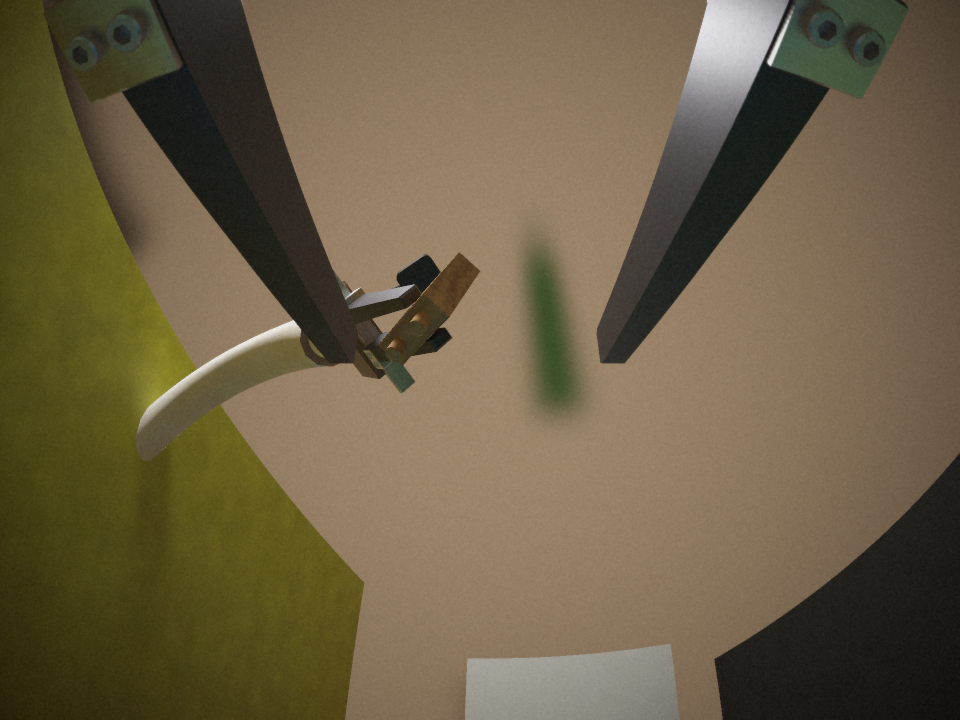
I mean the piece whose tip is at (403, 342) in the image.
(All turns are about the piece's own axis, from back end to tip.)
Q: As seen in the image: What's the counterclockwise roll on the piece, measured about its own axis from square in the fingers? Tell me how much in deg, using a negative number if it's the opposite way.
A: +16
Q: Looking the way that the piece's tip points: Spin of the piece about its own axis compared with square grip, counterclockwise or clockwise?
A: Clockwise
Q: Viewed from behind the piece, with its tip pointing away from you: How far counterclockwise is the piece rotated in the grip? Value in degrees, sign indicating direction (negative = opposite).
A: -16
